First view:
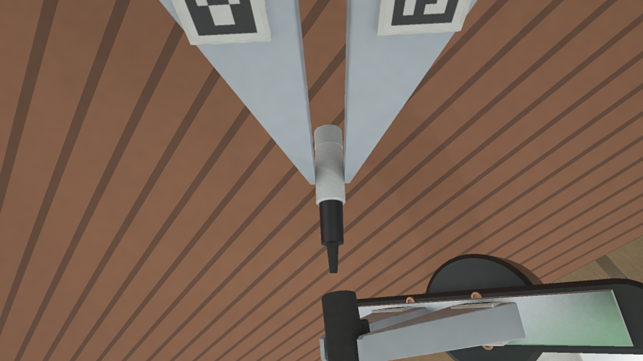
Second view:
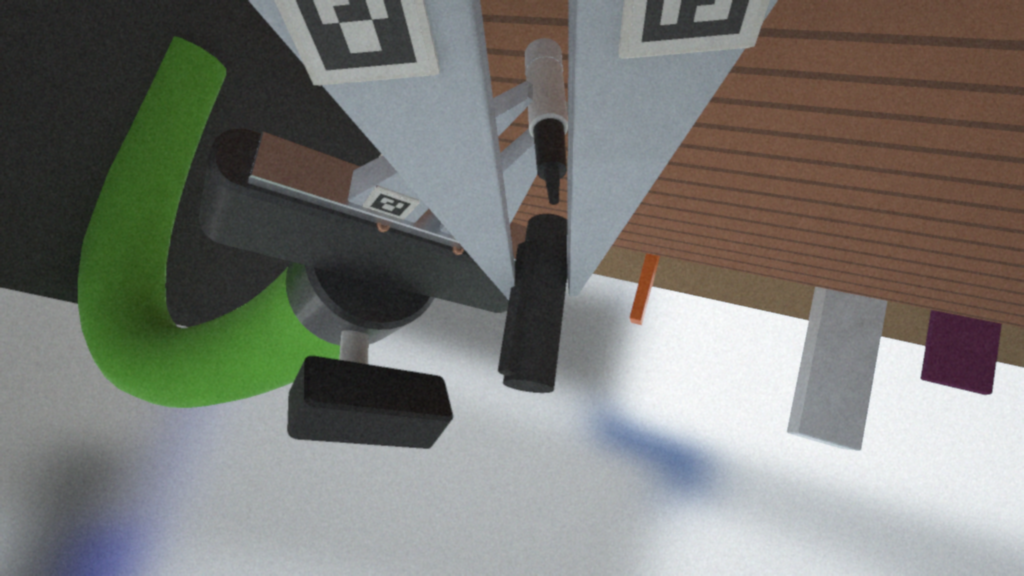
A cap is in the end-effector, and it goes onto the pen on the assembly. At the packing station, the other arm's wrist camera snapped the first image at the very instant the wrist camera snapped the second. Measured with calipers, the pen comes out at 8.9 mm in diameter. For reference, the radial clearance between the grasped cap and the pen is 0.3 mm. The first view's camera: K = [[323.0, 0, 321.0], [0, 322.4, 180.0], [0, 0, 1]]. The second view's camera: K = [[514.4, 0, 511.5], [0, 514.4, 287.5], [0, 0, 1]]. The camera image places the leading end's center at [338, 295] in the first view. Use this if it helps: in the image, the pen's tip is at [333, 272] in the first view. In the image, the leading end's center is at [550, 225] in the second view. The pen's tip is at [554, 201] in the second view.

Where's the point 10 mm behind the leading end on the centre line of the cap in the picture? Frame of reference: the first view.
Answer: [343, 327]
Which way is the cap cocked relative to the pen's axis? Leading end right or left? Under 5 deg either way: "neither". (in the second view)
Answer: Right
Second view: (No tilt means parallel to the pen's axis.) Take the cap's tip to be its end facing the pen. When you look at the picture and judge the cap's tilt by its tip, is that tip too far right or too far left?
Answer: The tip is too far right.
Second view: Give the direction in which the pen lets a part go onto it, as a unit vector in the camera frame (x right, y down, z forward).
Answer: [-0.02, -0.88, 0.47]
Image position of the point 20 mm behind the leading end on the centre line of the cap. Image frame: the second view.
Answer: [540, 297]
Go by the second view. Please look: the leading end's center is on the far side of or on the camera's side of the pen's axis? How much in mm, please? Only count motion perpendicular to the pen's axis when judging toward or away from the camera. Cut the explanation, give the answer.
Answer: 0.4 mm to the camera's side
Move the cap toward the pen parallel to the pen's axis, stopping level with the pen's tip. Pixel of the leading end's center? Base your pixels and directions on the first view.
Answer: [337, 272]
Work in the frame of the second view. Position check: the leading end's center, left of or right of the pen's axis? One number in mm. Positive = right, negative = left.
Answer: -1.4
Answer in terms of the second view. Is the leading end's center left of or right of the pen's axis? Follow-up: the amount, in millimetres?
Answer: 1.4 mm left
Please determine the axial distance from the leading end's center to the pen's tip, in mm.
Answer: 7.4
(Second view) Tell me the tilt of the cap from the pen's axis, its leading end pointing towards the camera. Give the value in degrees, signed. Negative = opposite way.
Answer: 4
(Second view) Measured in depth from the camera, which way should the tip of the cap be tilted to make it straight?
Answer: Away from the camera
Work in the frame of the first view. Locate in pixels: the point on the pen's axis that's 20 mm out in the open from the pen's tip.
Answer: [336, 337]
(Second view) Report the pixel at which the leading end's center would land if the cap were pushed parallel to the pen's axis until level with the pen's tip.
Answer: [548, 201]
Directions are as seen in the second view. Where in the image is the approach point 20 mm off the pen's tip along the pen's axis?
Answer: [559, 268]
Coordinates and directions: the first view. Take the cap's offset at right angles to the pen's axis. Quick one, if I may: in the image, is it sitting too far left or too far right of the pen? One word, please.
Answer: right
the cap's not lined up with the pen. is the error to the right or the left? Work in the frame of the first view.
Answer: to the right
